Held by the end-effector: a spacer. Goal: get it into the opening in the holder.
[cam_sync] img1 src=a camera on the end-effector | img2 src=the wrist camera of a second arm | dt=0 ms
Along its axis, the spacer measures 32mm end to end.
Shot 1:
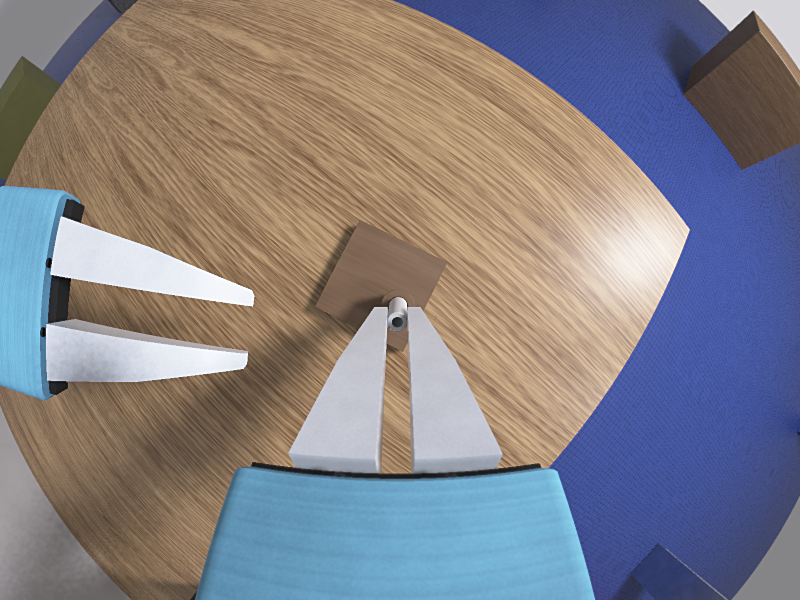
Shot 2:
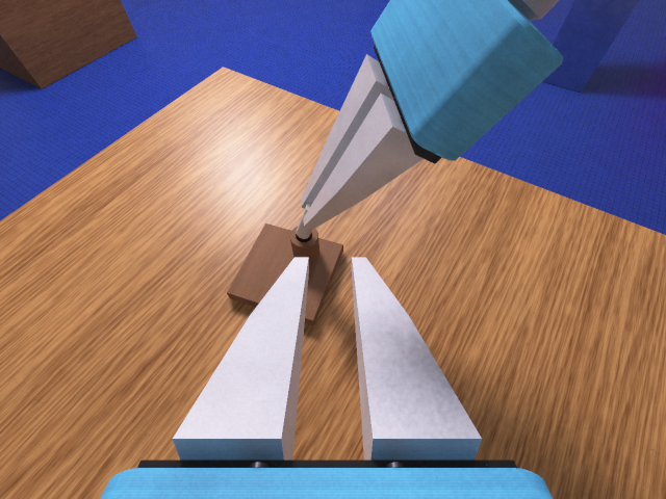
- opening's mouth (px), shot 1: (397, 306)
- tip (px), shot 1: (398, 305)
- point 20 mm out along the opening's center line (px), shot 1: (397, 305)
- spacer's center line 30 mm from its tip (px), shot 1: (397, 321)
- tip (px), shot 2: (302, 233)
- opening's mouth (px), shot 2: (304, 235)
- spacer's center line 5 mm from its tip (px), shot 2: (304, 229)
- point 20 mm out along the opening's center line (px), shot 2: (302, 220)
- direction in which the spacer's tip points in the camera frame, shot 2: [-0.32, 0.55, 0.77]
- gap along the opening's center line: 0.0031 m
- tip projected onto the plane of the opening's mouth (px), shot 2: (303, 235)
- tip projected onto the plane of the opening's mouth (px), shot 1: (398, 305)
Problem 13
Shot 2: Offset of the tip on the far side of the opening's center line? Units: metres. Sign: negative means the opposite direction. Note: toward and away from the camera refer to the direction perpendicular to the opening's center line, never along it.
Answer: 0.0004
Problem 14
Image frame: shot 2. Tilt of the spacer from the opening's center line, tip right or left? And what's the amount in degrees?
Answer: left, 20 deg
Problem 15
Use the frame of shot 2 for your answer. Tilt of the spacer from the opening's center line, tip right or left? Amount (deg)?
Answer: left, 20 deg
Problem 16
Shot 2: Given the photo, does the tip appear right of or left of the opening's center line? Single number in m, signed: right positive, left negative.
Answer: -0.0007
